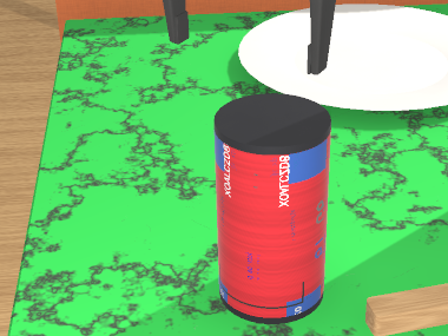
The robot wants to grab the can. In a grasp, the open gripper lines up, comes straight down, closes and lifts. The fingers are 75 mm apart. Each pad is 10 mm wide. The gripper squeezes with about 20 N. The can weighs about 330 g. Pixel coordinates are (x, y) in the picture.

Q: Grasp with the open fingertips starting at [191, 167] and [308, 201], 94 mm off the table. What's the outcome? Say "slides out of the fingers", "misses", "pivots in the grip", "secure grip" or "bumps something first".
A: slides out of the fingers
